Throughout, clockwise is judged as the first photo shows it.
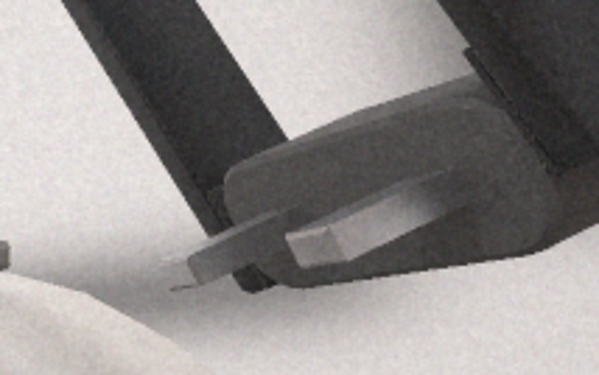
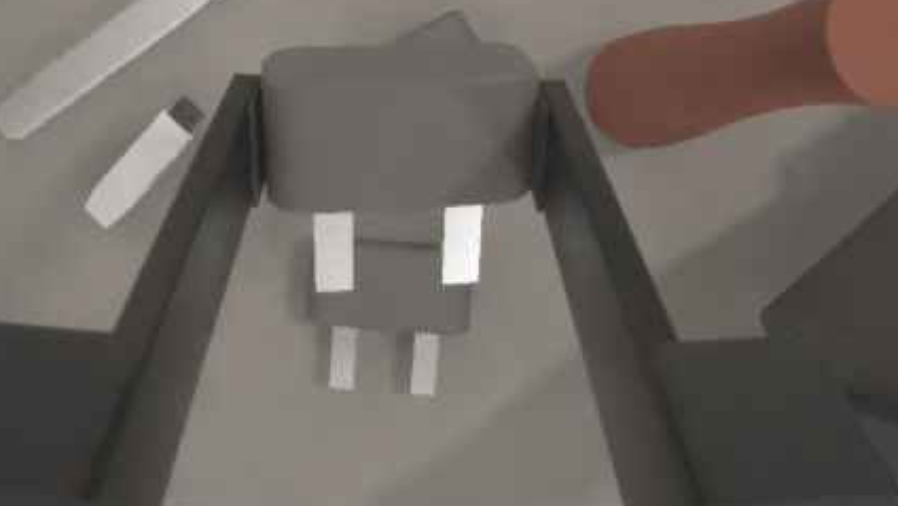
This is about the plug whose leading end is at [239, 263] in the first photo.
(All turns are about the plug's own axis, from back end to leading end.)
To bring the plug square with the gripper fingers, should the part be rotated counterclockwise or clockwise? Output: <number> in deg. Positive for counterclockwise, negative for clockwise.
9
